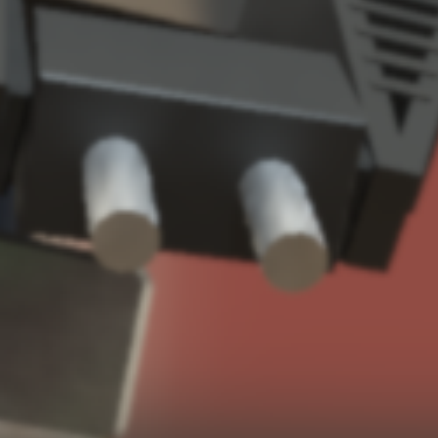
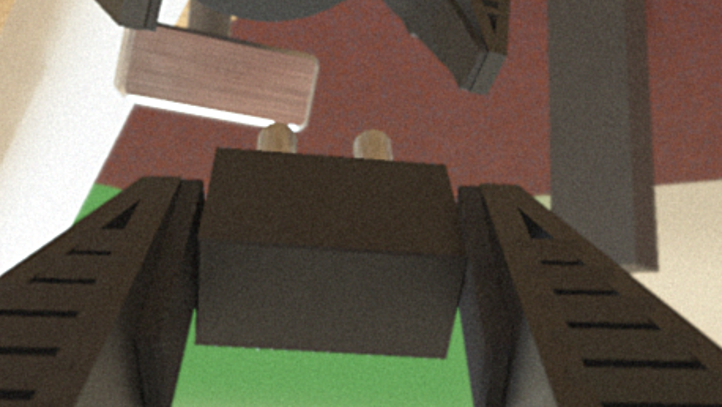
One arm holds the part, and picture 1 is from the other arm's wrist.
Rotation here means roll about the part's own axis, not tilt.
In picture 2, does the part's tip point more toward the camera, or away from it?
Away
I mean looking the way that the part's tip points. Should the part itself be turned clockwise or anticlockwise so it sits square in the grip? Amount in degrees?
Anticlockwise, 5 deg
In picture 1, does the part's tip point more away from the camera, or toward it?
Toward
